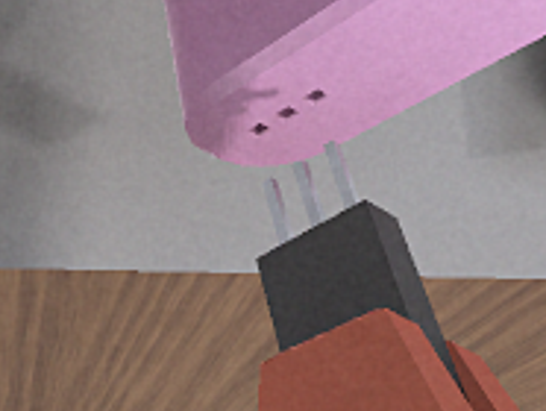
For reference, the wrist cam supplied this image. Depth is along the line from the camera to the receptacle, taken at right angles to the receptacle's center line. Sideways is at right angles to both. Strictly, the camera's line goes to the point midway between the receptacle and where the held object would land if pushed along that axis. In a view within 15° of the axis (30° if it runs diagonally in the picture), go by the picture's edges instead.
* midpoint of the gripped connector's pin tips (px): (299, 163)
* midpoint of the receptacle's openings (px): (286, 114)
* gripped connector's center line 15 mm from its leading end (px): (343, 299)
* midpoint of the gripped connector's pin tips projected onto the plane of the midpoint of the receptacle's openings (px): (284, 102)
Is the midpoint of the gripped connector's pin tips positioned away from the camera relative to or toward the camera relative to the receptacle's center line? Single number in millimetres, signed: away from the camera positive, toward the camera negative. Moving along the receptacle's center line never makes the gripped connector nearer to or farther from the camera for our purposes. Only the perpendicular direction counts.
-2.1
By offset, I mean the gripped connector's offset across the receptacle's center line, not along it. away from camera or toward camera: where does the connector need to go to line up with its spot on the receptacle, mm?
away from camera, 2.1 mm
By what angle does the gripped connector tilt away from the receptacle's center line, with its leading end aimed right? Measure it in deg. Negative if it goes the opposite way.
-3.0
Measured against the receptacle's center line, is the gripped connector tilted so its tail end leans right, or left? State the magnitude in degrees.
right, 3.0°
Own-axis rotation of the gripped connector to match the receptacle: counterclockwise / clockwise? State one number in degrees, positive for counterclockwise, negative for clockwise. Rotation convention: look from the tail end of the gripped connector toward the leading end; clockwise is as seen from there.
1.8
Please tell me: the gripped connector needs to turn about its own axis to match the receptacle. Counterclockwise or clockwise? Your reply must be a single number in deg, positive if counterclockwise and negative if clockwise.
1.8
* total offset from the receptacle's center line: 2.1 mm
